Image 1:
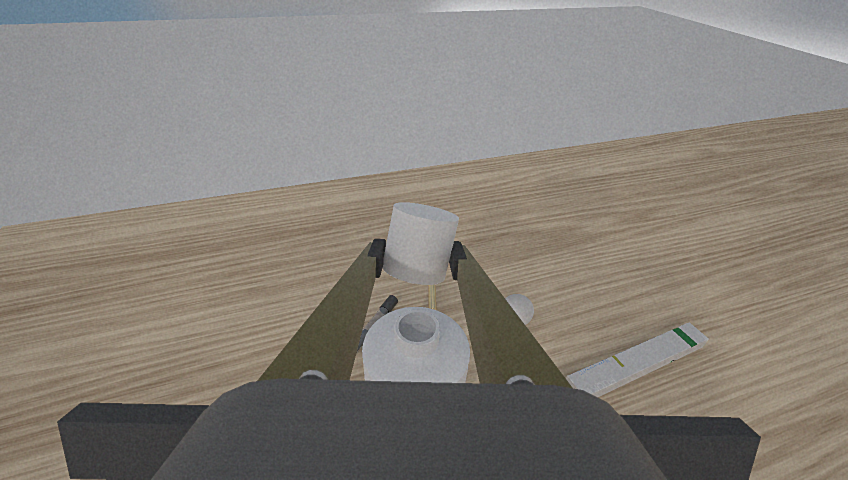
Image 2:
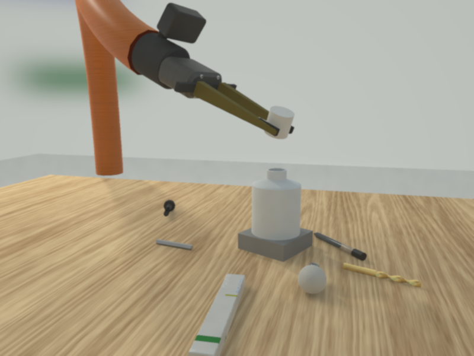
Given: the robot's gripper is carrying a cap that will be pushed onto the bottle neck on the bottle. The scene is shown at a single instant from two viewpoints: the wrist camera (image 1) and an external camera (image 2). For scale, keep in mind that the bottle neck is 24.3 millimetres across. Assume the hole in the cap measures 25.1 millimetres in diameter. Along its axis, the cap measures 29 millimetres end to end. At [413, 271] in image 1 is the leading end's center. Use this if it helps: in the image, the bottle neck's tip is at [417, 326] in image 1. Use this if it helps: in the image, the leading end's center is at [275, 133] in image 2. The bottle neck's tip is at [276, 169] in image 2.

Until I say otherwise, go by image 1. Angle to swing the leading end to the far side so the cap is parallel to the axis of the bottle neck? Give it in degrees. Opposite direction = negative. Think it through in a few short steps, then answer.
If it were straight, the cap would be seen about 46° from end-on
It's seen about 70° from end-on
Its top leans 70 - 46 = 24° to the far side, so its leading end points to the near side
So: 24

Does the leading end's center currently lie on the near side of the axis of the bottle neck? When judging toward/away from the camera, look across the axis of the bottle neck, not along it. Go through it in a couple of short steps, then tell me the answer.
Image 1: leading end at [413, 271], bottle neck at [417, 326]
Image 2: leading end at [275, 133], bottle neck at [276, 169]
Let g be the gap along the axis, d the offset away from image 1's camera, and s the offset to the right in image 1
s ≈ -2.8 mm
In image 1 it looks 24.3 mm out along the axis: 0.63 g + 0.78 d + 0.01 s = 24.3
In image 2 it looks 43.7 mm out along the axis: 0.98 g - 0.09 d - 0.15 s = 43.7
Solving: g = 43.8 mm, d = -4.2 mm
So: Yes

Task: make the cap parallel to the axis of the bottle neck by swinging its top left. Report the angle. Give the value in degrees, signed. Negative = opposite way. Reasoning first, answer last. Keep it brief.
Leading end at [413, 271]
20 mm back along its center line: [422, 230]
If it were straight, that would be at [414, 237]
The difference has a component of 7.6 px right
At about 2.31 px/mm, that's 7.6 / 2.31 = 3.3 mm
Its top leans asin(3.3 / 20) = 9° that way, so its leading end points left
So: 9

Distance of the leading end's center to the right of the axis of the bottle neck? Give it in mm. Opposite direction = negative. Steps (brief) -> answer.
Leading end at [413, 271], bottle neck at [417, 326]
Gap along the axis ≈ 43.6 mm
Pushed straight on, it lands at [411, 332]
Its miss has a component of 5.3 px left
Scale that way ≈ 1.9 px/mm
Offset = 5.3 / 1.9 = 2.8 mm
So: -2.8
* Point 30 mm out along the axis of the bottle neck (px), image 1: [419, 286]
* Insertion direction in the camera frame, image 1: [-0.04, 0.77, 0.63]
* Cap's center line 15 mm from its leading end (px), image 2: [279, 122]
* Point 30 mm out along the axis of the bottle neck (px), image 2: [277, 144]
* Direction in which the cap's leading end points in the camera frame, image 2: [-0.21, 0.81, 0.54]
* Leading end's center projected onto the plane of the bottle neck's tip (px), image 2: [275, 169]

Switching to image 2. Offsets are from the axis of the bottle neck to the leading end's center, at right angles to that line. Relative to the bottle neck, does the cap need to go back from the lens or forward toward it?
Forward toward the lens, 4.3 mm.
